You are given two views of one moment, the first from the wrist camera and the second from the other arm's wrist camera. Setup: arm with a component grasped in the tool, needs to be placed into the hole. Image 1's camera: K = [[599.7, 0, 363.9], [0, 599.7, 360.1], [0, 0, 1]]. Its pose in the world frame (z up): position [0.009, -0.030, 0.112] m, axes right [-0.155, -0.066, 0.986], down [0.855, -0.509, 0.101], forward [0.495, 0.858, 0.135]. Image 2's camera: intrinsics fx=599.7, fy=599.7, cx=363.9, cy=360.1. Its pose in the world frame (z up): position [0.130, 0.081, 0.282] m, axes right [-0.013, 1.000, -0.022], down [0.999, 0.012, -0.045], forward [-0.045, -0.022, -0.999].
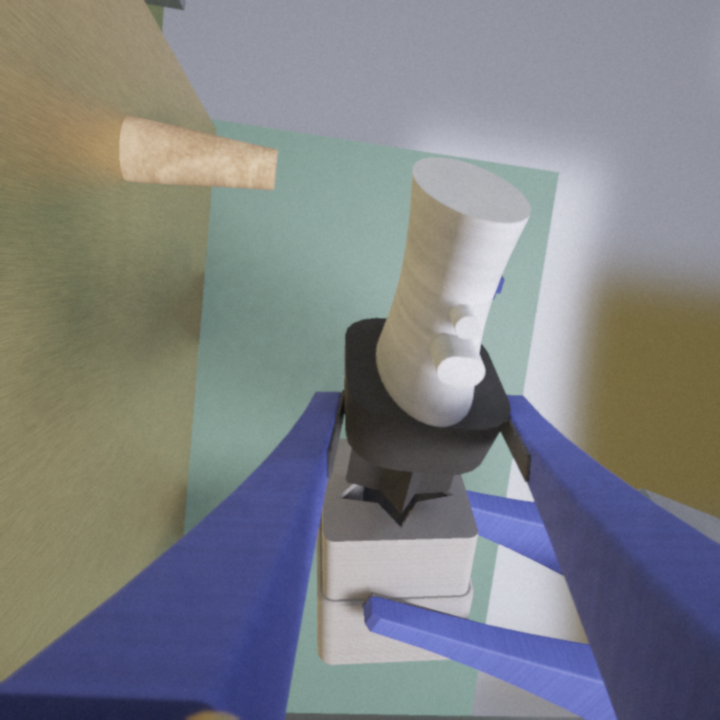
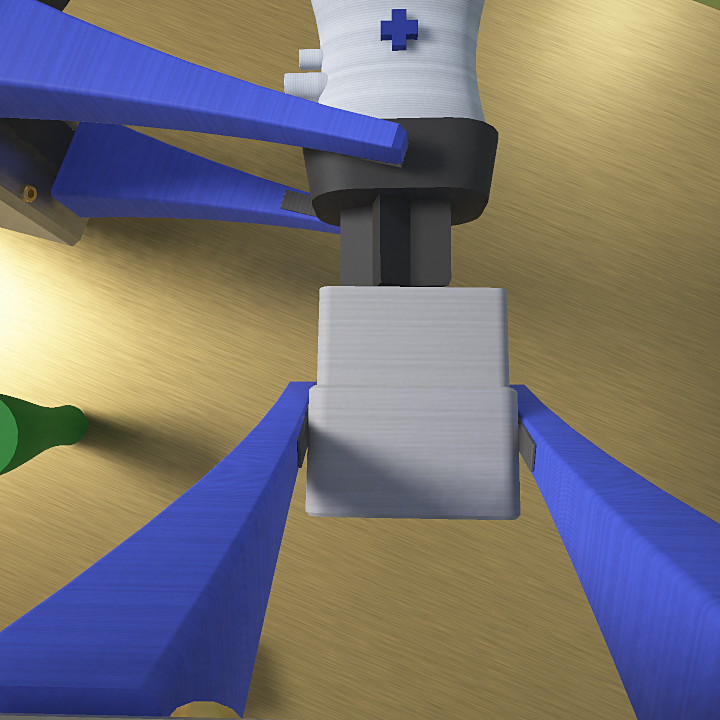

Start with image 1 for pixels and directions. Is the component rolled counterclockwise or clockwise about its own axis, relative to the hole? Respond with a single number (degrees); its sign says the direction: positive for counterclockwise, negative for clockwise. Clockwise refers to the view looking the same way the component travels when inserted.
-2
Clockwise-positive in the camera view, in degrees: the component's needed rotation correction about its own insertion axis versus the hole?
-2°
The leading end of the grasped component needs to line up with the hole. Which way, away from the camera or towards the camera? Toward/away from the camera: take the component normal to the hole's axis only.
Away
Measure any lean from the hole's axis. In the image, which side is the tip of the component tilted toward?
Left
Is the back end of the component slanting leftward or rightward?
It slants rightward.
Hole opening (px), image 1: (393, 483)
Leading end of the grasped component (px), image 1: (395, 476)
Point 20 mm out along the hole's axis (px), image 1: (398, 421)
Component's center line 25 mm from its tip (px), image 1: (415, 395)
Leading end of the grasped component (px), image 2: (399, 291)
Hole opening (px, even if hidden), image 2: (408, 309)
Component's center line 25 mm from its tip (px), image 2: (399, 185)
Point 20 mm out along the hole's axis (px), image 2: (408, 227)
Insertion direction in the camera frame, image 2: [-0.02, 0.99, -0.16]
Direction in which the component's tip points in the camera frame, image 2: [0.00, 1.00, -0.04]
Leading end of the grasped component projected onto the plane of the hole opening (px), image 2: (399, 309)
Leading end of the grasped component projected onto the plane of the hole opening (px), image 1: (394, 489)
